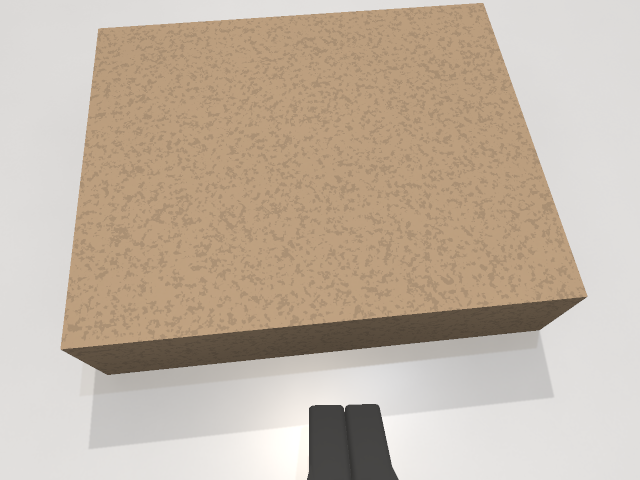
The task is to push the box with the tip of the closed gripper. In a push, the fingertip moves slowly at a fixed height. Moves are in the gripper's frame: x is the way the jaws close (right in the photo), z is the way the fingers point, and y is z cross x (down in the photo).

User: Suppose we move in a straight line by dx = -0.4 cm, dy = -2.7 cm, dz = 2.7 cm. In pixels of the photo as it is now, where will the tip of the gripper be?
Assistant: [324, 276]

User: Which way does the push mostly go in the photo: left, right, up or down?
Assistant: up

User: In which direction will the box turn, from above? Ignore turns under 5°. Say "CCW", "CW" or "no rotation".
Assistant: no rotation

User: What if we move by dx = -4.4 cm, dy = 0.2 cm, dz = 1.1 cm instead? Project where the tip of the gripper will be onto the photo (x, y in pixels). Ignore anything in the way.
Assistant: [175, 401]
